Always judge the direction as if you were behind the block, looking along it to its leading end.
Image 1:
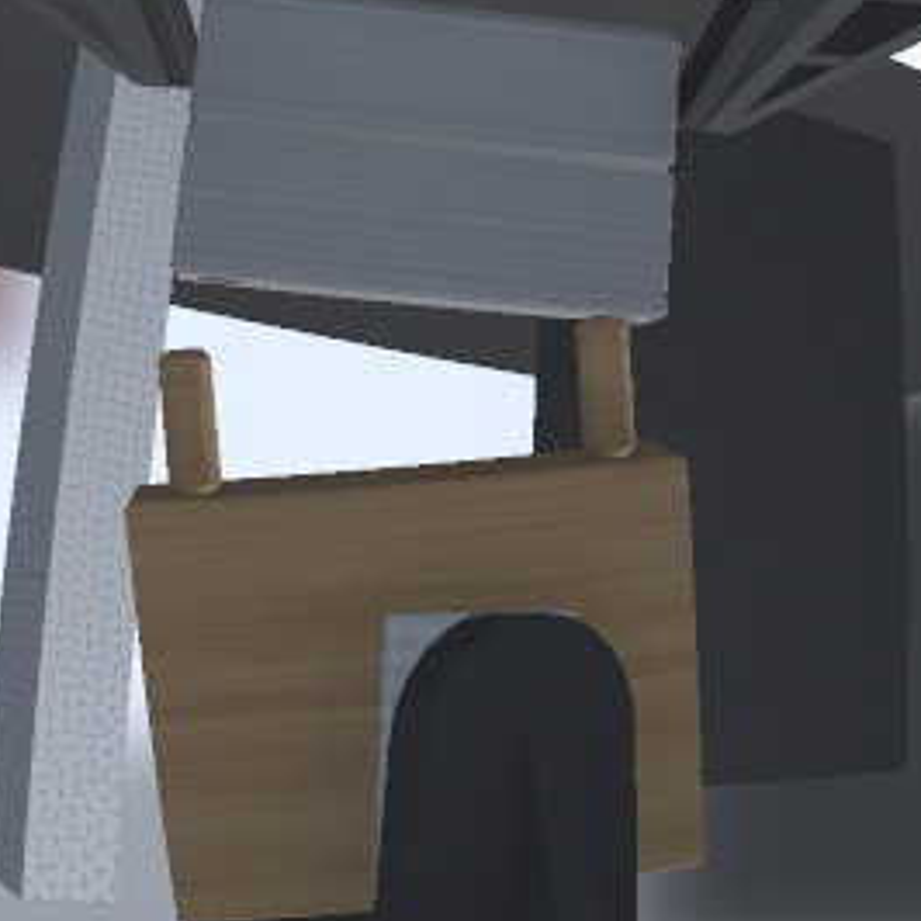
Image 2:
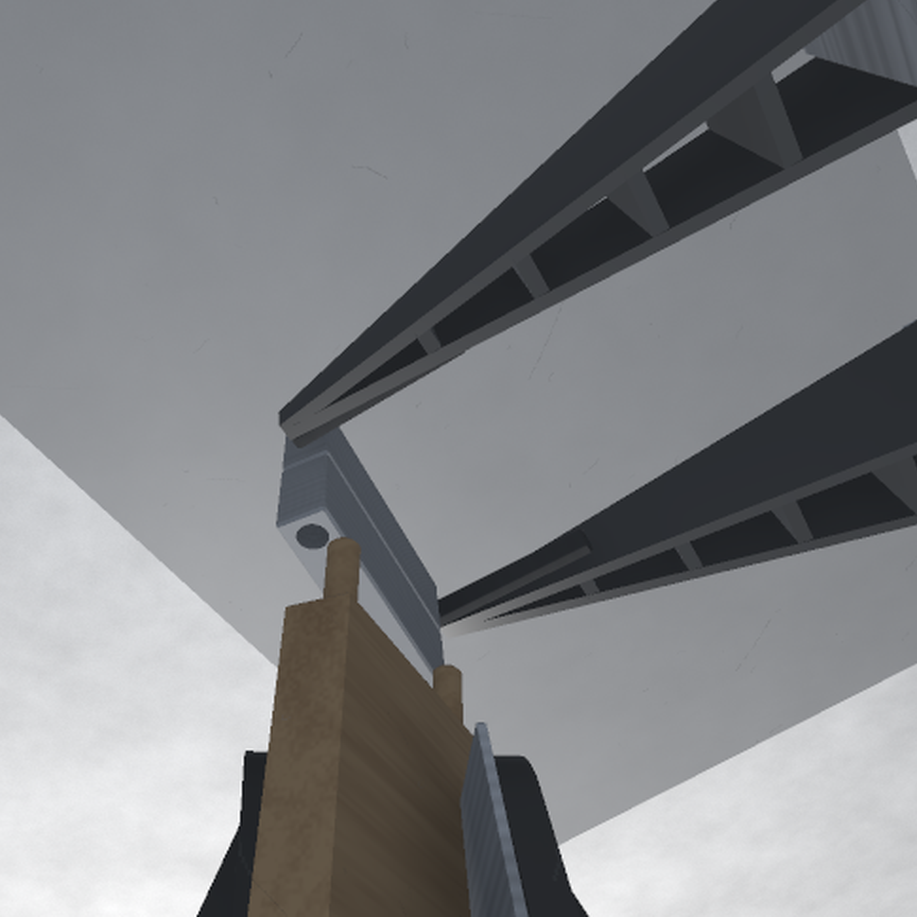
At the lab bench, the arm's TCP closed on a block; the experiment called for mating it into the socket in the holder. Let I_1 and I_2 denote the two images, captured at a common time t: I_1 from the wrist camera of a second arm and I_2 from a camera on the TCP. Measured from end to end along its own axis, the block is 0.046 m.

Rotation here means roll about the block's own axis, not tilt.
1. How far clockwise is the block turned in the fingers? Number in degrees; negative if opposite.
-31
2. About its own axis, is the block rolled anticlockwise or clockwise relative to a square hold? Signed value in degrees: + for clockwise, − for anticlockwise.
-31
